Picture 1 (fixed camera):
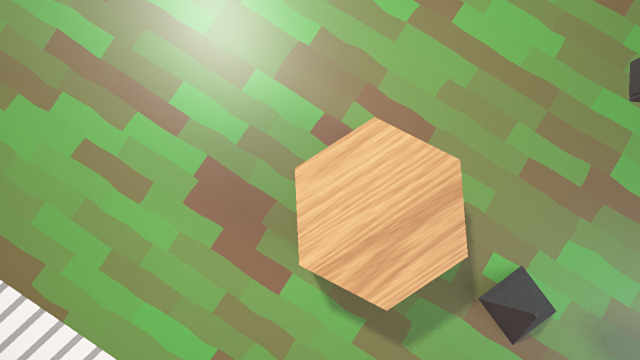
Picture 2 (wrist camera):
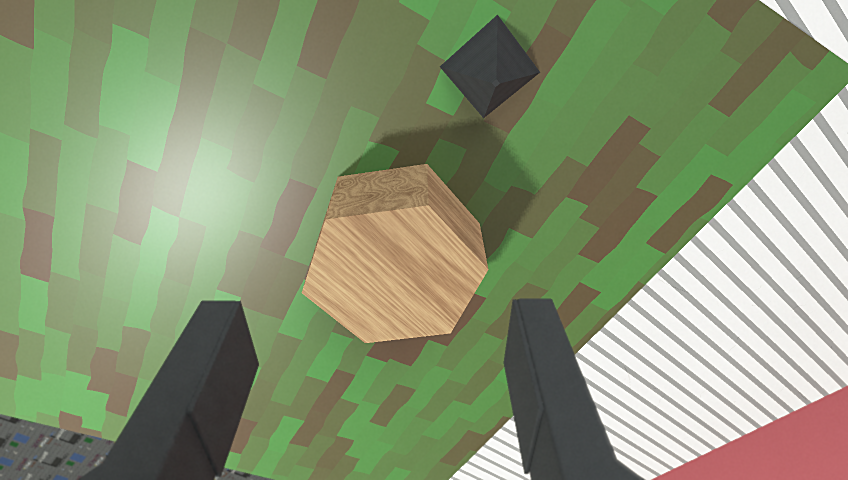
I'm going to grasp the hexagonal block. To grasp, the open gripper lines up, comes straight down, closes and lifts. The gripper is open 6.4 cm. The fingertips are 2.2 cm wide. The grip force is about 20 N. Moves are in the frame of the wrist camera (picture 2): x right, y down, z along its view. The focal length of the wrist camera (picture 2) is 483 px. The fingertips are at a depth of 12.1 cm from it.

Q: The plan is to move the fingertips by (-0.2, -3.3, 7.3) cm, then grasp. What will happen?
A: The fingers miss it, and close on air.
